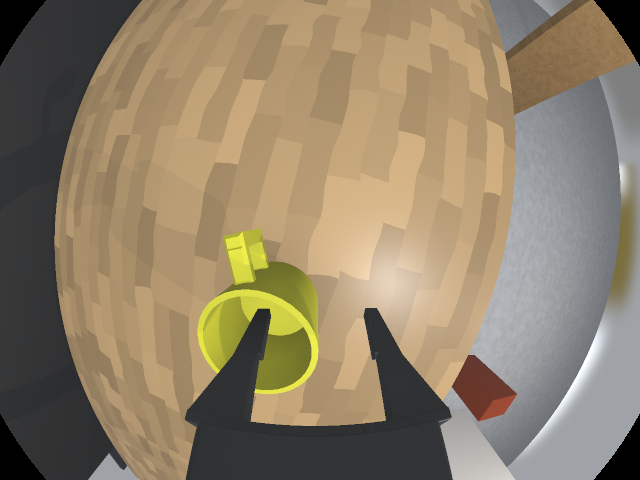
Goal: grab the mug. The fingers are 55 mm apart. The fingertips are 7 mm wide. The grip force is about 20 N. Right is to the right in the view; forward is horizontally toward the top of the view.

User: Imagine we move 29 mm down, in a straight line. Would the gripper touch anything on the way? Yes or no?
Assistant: No
